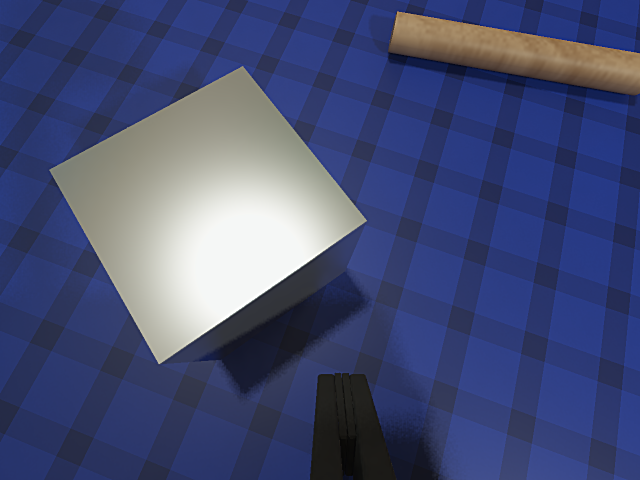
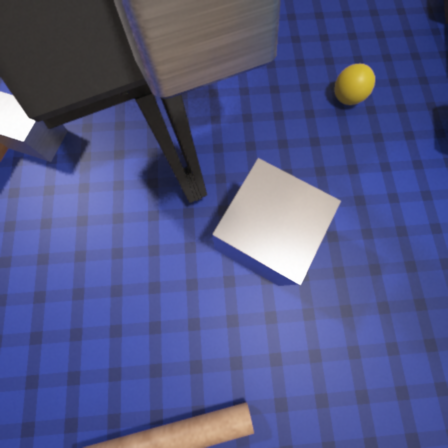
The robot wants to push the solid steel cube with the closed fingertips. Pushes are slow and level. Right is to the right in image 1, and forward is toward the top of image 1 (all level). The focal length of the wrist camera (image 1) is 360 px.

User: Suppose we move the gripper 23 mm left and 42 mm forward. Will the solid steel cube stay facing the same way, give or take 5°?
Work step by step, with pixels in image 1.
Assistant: The push goes from [340, 390] to [274, 263].
In image 1, it goes mostly up.
The center of mass is at [230, 231]. Projected to the push's height, it's at [239, 246].
The push's line passes right of the center of mass.
Pushing up, right of the center of mass, turns it counterclockwise.
Answer: No
